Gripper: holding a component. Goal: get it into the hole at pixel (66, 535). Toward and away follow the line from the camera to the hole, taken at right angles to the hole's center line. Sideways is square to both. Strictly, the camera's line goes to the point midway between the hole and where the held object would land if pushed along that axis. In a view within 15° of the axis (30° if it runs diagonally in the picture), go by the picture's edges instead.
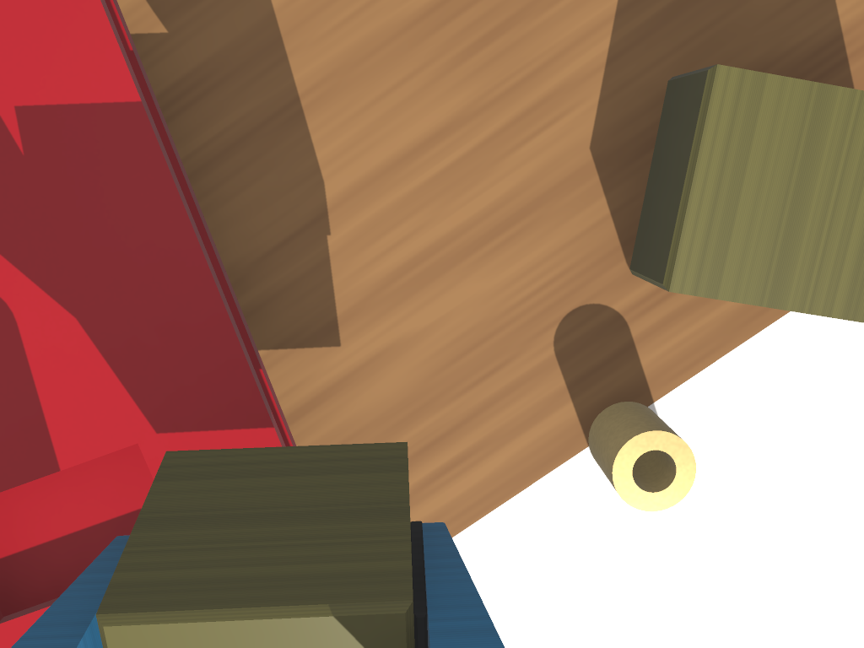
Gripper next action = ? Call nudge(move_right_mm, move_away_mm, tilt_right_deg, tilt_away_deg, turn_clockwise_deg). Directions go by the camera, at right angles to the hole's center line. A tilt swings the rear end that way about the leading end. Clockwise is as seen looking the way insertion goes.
nudge(-28.8, 32.1, -7, -11, -18)
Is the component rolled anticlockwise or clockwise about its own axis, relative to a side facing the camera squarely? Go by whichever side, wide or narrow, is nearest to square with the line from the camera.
anticlockwise
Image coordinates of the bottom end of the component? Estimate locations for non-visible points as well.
[293, 504]
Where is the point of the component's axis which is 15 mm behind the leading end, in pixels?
[283, 569]
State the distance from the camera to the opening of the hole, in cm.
17.0 cm
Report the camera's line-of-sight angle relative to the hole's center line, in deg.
30
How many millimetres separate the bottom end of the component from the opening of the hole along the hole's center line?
18.6 mm
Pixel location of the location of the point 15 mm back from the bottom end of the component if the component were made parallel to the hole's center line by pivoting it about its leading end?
[282, 546]
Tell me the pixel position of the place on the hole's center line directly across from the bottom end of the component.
[22, 586]
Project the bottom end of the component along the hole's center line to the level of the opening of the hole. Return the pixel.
[305, 462]
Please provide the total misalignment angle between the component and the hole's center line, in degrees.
13
